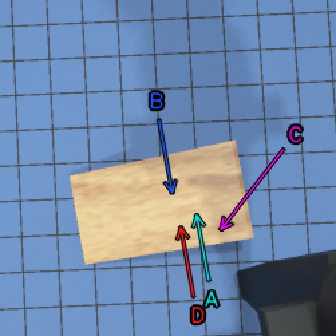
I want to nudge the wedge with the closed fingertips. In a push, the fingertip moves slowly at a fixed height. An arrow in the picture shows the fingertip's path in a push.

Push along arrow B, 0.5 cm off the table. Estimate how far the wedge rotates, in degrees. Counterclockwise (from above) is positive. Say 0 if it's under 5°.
0
